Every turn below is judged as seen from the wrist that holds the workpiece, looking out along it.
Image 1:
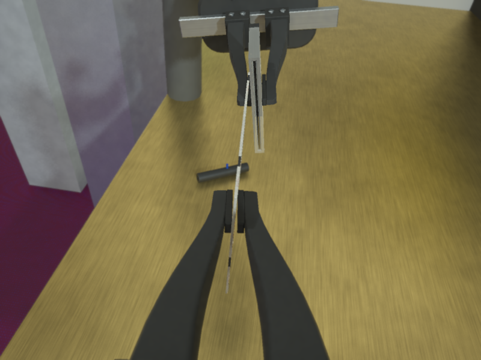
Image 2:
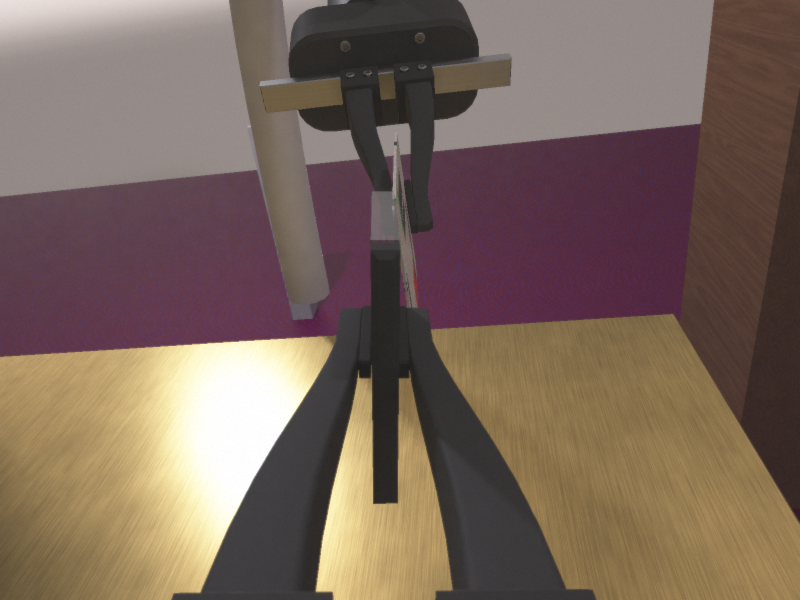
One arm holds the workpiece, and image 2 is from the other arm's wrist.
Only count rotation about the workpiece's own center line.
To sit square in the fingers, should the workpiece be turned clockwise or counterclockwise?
Counterclockwise
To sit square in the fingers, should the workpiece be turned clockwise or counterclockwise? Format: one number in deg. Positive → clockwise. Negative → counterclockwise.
-3
